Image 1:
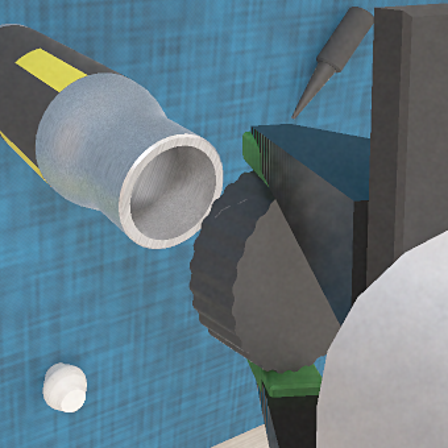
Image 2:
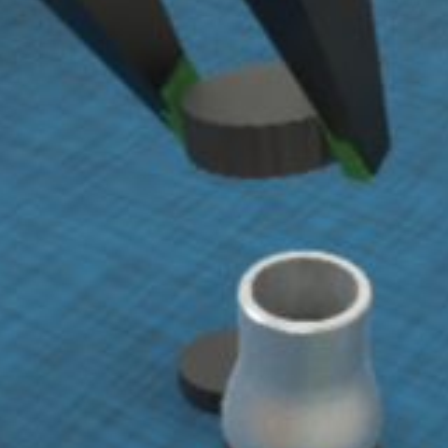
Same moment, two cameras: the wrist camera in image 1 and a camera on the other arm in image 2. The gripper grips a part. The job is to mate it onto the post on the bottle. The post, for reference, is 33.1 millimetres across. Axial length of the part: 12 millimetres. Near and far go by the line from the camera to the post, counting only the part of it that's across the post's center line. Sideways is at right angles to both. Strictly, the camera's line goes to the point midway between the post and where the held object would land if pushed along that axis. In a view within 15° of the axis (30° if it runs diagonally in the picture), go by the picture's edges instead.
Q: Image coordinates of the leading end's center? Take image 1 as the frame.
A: [262, 254]

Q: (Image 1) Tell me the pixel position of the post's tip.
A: [174, 193]

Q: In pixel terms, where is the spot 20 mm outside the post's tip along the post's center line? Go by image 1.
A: [221, 228]

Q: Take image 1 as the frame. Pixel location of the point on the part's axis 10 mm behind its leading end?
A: [301, 272]

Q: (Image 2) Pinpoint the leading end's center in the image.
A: [272, 144]

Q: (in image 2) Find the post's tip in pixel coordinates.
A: [304, 288]

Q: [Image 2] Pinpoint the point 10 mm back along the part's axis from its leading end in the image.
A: [268, 99]

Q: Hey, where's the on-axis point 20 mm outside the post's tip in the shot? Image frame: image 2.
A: [306, 218]

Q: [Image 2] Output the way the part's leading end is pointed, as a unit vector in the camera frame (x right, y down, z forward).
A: [0.09, 0.78, 0.62]

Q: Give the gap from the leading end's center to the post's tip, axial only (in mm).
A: 40.2

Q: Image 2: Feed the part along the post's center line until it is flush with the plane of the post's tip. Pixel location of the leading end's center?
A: [272, 292]

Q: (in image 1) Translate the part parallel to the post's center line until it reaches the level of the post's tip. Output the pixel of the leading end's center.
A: [156, 178]

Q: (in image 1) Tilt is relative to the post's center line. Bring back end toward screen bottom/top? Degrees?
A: Toward screen bottom, 9°

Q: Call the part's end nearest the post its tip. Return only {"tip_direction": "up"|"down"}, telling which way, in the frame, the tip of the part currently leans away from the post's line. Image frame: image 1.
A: {"tip_direction": "down"}

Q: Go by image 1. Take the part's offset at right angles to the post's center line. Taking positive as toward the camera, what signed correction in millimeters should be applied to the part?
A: -8.2 mm

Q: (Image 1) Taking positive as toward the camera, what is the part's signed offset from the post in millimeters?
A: +8.2 mm

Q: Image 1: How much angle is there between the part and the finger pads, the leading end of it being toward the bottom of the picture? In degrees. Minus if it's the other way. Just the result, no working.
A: 0

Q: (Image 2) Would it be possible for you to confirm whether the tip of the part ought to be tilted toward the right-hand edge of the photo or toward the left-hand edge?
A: It ought to be tilted toward the left-hand edge.

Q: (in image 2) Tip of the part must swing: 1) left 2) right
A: 1
